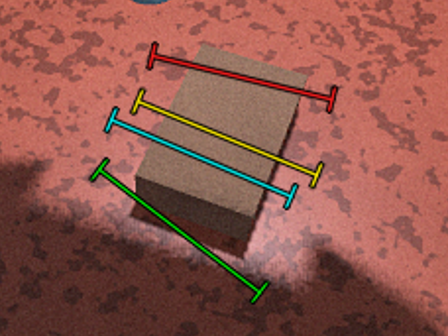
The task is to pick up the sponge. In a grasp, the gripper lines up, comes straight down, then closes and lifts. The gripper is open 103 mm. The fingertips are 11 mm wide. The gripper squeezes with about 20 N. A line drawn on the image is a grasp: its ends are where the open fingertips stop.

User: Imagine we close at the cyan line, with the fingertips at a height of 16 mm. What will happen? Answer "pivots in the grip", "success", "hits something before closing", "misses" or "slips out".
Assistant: success
